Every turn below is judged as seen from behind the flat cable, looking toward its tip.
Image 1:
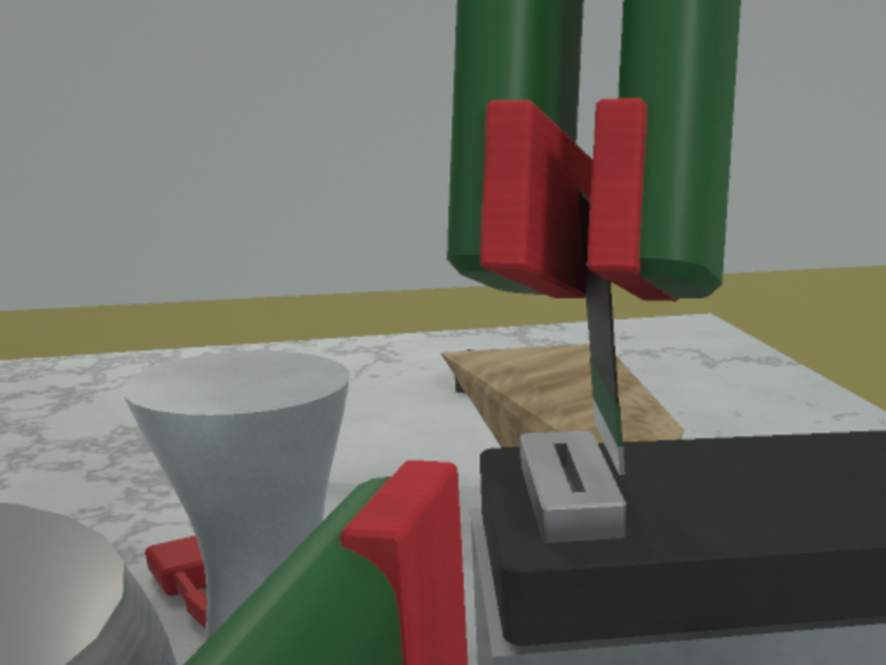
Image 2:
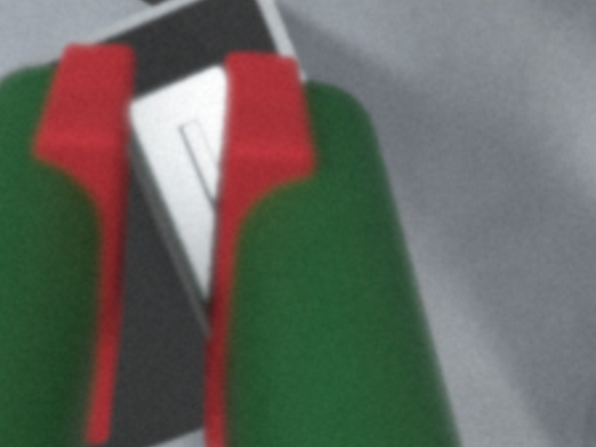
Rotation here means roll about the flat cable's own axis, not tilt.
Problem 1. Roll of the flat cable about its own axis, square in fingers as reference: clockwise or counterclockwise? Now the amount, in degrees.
27 degrees counterclockwise
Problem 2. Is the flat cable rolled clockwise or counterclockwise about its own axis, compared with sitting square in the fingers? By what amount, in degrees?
27 degrees counterclockwise
